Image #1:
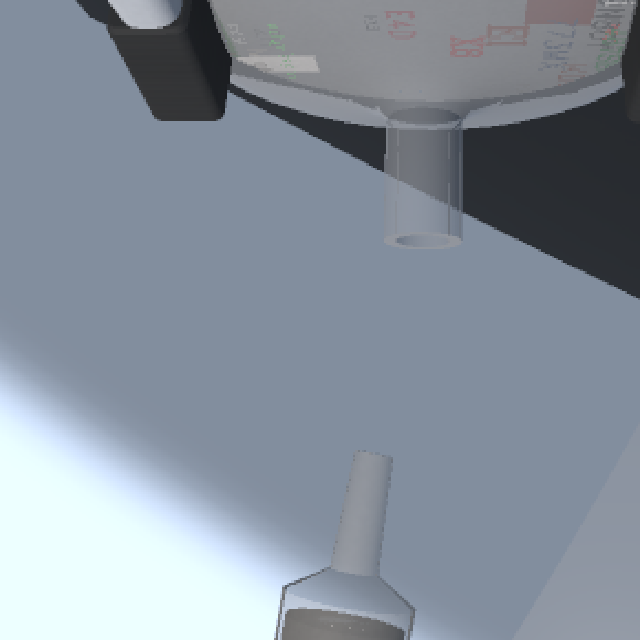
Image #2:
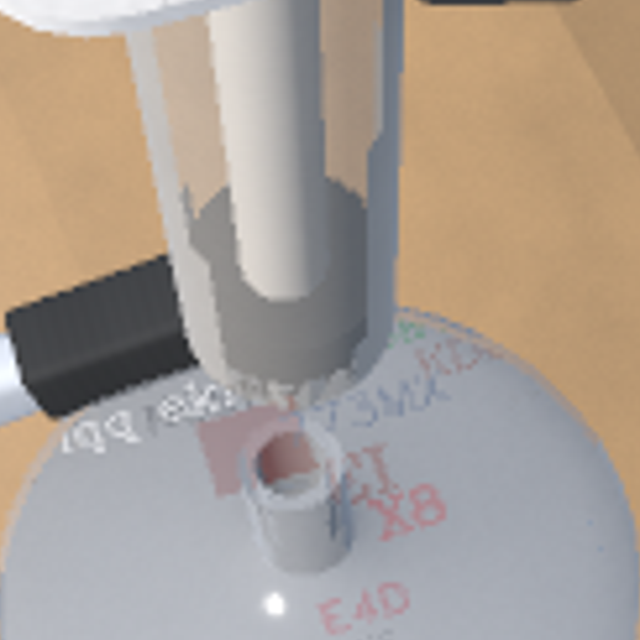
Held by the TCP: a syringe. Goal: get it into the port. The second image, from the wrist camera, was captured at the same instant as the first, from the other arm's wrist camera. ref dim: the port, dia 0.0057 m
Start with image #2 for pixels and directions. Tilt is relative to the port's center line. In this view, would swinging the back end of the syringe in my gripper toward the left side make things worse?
No

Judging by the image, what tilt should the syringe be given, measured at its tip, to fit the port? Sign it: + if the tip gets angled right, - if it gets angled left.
2°

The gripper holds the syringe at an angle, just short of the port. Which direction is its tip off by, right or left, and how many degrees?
Left, 2 degrees

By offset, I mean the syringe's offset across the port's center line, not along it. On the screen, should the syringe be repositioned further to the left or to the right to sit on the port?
It should be repositioned further to the left.

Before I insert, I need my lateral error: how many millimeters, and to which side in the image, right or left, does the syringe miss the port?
1.6 mm, right

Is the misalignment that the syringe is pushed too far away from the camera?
No

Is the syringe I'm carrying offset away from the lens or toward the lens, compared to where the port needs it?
It's offset toward the lens.

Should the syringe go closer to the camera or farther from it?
Farther

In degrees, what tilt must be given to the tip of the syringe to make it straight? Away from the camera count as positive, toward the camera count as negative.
-9°

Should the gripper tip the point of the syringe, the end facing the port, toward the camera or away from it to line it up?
Toward the camera
